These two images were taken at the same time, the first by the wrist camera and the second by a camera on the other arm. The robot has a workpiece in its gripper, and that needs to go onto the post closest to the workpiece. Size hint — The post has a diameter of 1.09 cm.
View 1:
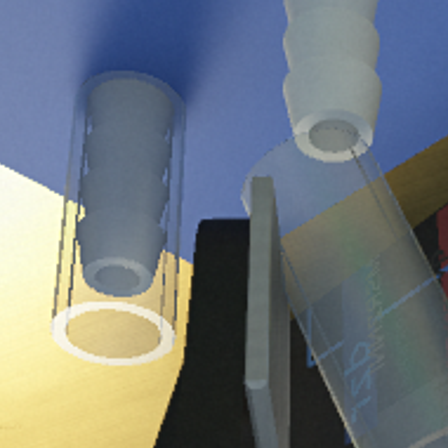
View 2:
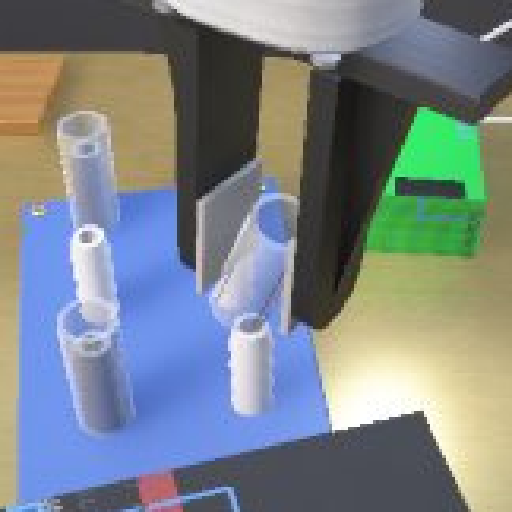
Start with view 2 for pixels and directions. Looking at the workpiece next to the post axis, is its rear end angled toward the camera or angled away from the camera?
toward
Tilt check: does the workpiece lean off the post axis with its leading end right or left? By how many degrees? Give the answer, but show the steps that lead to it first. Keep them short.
Leading end at (240, 305)
30 mm back along its center line: (275, 237)
If it were straight, that would be at (236, 208)
The difference has a component of 37.9 px right
At about 4.73 px/mm, that's 37.9 / 4.73 = 8.0 mm
Its rear end leans asin(8.0 / 30) = 15° that way, so its leading end points left
=> left, 15°
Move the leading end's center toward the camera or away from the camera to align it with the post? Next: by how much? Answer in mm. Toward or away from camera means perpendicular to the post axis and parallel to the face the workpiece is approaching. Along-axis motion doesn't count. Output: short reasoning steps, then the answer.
View 2: leading end at (240, 305), post at (250, 326)
View 1: leading end at (306, 175), post at (333, 136)
Let g be the gap along the axis, d the offset away from view 2's camera, and s the offset to the right in view 2
s ≈ -2.4 mm
In view 2 it looks 5.0 mm out along the axis: 0.68 g + 0.74 d + 0.01 s = 5.0
In view 1 it looks 4.1 mm out along the axis: 0.76 g - 0.51 d - 0.4 s = 4.1
Solving: g = 5.4 mm, d = 1.9 mm
=> toward, 1.9 mm
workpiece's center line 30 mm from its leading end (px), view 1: (420, 408)
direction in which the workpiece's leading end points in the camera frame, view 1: [-0.42, -0.83, 0.38]
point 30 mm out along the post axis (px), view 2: (248, 232)
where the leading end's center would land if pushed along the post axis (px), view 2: (240, 320)
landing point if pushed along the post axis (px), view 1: (306, 136)
